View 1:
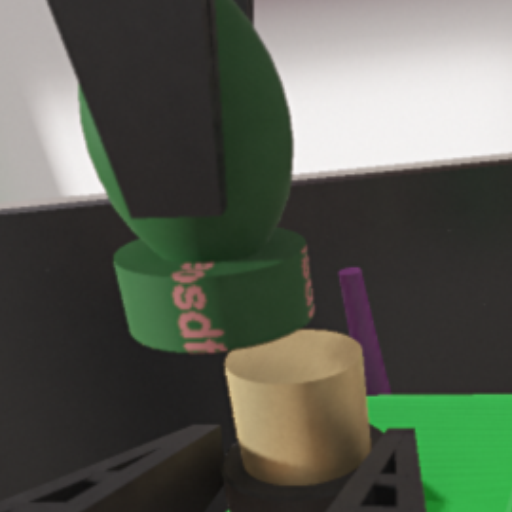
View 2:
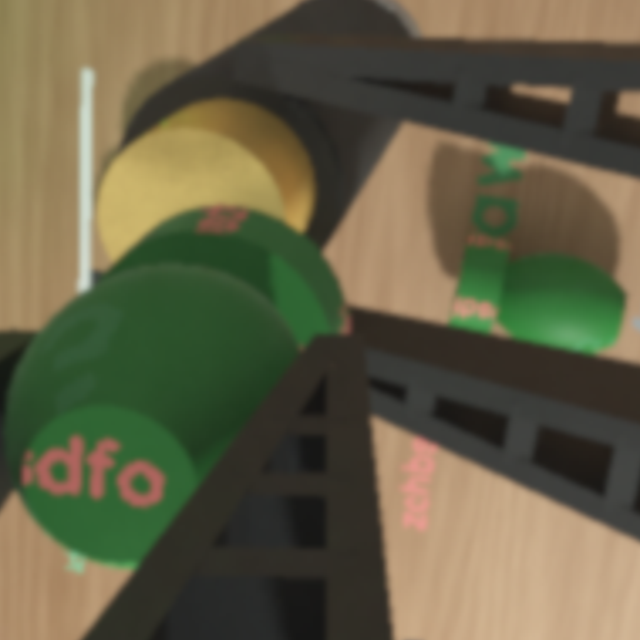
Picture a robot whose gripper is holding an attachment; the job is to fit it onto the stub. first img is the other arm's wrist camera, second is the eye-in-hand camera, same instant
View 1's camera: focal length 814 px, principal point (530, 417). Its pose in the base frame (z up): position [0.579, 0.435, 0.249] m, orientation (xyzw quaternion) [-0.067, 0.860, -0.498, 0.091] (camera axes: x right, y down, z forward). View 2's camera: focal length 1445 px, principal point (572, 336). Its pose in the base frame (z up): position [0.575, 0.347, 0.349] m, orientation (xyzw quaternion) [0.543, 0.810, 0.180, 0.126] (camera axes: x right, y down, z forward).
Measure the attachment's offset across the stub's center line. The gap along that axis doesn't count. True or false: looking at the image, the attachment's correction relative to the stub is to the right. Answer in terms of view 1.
True
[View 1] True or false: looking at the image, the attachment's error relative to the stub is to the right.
False
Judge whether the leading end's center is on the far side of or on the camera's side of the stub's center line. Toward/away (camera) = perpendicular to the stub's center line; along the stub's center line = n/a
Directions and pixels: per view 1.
Camera's side
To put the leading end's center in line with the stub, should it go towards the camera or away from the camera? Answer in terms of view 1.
Away
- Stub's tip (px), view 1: (294, 355)
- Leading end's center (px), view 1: (225, 319)
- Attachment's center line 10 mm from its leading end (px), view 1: (213, 252)
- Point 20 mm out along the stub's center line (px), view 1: (278, 231)
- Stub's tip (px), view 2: (192, 221)
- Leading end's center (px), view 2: (231, 318)
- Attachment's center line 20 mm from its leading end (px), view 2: (183, 385)
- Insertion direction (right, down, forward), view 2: [0.01, -0.33, 0.94]
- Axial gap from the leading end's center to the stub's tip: 9 mm
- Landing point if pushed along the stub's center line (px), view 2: (249, 293)
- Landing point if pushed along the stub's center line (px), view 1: (234, 374)
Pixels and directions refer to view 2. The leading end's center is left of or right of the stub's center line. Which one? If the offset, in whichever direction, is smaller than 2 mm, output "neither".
Right
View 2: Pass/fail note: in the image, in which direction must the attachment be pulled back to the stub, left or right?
Left
